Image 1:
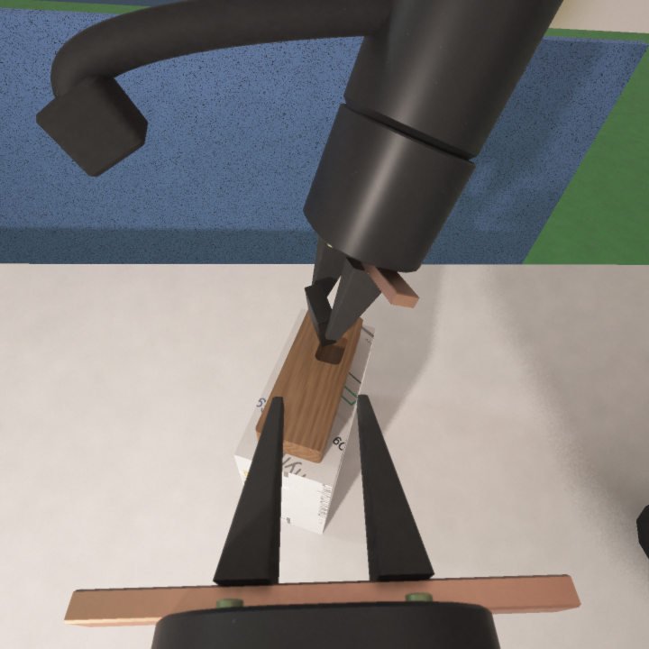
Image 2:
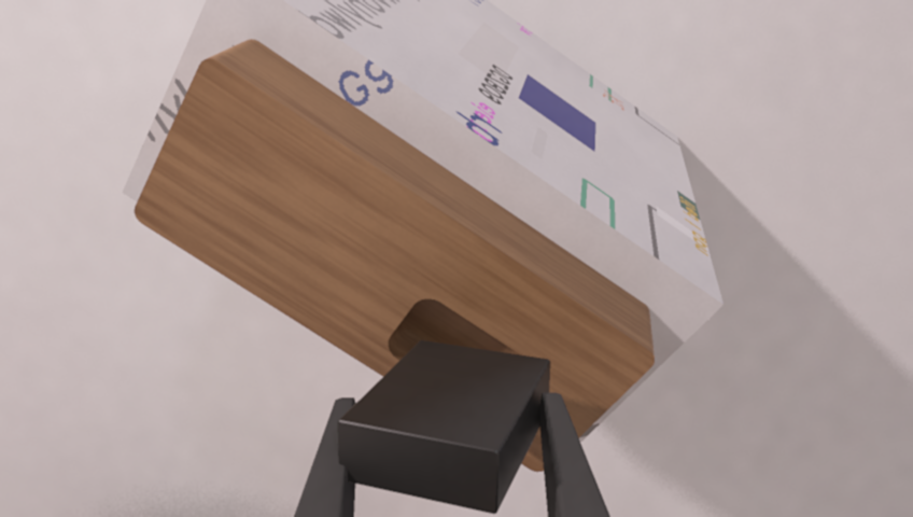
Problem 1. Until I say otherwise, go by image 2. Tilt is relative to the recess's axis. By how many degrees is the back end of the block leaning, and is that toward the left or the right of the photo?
12°, toward the left.
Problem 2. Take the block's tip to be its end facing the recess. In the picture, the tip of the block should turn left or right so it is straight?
left
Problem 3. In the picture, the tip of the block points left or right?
right
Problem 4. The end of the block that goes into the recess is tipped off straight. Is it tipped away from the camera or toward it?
away
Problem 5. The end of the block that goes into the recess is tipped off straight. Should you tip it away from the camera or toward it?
toward
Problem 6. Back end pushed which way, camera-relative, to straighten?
Away from the camera.
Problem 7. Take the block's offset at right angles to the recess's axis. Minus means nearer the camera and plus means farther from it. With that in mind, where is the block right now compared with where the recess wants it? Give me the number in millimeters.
-7 mm
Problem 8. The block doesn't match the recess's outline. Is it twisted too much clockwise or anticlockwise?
anticlockwise
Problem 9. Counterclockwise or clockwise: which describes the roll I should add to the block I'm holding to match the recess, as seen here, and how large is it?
Clockwise, 35°.
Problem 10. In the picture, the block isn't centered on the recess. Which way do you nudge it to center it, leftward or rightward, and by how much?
Leftward, 3 mm
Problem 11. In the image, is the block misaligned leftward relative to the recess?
No
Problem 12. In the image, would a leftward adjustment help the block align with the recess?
Yes
